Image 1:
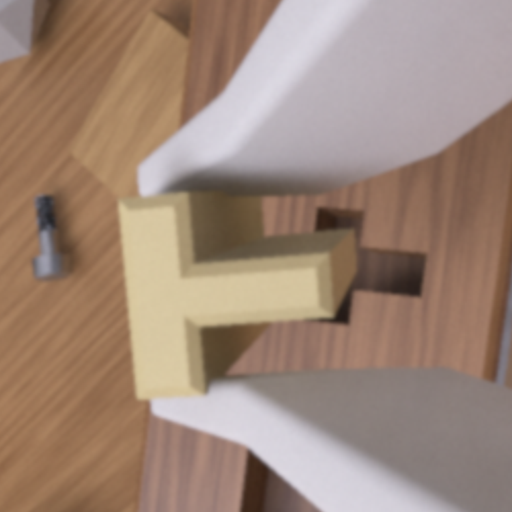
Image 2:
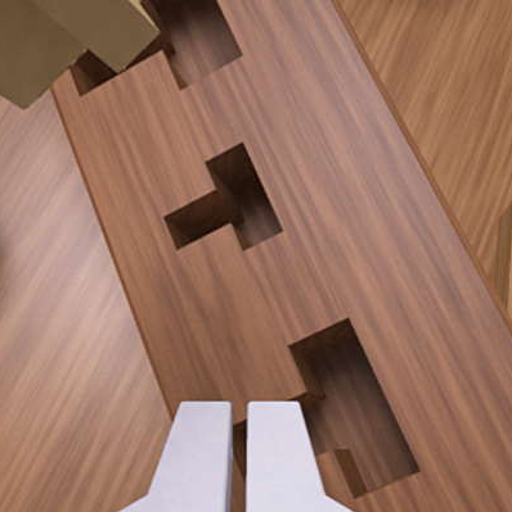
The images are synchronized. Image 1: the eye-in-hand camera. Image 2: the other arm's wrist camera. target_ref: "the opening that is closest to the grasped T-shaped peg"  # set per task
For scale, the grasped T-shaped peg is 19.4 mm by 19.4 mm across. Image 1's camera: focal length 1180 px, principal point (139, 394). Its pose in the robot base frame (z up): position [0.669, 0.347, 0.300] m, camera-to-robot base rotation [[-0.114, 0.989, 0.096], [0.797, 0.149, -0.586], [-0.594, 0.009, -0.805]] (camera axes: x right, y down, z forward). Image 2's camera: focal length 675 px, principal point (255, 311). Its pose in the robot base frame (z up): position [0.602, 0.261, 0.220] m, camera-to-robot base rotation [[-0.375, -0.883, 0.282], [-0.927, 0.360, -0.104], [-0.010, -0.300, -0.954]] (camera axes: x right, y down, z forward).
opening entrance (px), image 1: (366, 269)
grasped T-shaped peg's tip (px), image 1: (287, 254)
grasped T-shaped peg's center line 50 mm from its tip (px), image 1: (242, 283)
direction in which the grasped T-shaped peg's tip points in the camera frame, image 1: [0.21, -0.17, 0.96]
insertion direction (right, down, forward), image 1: [0.34, -0.05, 0.94]
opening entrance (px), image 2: (215, 209)
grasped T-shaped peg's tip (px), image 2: (76, 47)
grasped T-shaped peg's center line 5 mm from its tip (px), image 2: (47, 23)
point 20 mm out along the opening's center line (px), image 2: (178, 172)
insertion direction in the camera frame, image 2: [0.27, 0.18, 0.94]
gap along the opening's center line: 57.1 mm
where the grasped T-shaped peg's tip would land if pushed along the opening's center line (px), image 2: (222, 201)
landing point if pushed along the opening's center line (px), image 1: (355, 272)

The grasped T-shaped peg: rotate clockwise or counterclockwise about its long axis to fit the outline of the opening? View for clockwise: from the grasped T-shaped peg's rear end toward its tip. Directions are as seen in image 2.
clockwise

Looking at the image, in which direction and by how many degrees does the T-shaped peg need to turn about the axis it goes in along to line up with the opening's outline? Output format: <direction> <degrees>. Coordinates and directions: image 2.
clockwise 10

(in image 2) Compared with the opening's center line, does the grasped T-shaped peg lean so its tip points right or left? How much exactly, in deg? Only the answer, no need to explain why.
right, 10°

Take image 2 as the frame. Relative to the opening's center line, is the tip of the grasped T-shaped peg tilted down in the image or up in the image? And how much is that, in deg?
down, 2°

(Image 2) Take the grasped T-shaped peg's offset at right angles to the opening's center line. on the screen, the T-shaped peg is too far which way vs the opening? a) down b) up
b

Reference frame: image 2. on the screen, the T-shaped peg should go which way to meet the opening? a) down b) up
a

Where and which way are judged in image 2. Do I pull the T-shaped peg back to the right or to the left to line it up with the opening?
left

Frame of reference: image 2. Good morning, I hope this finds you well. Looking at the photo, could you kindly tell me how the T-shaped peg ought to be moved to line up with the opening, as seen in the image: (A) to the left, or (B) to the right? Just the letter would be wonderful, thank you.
A
